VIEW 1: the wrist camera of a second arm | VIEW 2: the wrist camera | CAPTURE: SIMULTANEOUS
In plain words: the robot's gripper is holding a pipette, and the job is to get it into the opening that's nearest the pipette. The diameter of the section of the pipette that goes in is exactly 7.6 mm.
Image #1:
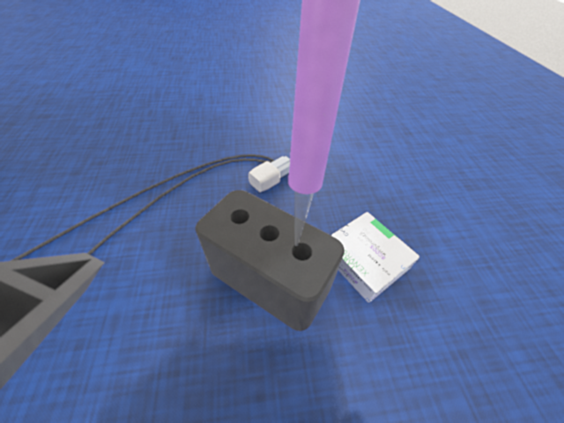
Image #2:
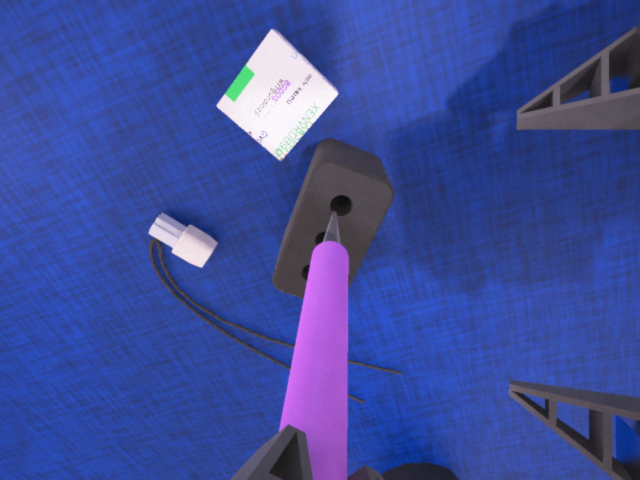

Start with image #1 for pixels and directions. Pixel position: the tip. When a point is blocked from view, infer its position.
(296, 244)
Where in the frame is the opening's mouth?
(301, 251)
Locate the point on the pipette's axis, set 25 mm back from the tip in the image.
(301, 207)
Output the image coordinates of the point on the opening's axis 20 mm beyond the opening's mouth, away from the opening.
(306, 224)
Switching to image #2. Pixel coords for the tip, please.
(334, 212)
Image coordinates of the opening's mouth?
(341, 205)
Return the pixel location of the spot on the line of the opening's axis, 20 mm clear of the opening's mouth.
(342, 226)
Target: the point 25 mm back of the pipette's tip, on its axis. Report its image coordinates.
(331, 239)
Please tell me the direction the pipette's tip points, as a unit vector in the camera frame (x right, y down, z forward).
[0.07, -0.45, 0.89]
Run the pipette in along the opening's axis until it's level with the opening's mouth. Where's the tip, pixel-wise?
(334, 212)
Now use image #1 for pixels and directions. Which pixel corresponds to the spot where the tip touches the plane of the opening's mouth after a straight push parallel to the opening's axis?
(296, 245)
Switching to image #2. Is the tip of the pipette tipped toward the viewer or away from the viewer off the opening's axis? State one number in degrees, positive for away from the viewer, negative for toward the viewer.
+0.5
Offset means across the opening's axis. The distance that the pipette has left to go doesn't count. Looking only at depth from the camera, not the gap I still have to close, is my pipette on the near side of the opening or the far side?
It's on the far side.
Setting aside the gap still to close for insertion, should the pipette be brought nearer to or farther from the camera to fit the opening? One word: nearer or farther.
nearer
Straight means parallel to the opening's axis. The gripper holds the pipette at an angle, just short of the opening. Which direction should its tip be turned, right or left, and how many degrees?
Left, 2.4 degrees
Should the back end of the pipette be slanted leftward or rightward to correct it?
It should be slanted rightward.
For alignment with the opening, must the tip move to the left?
No
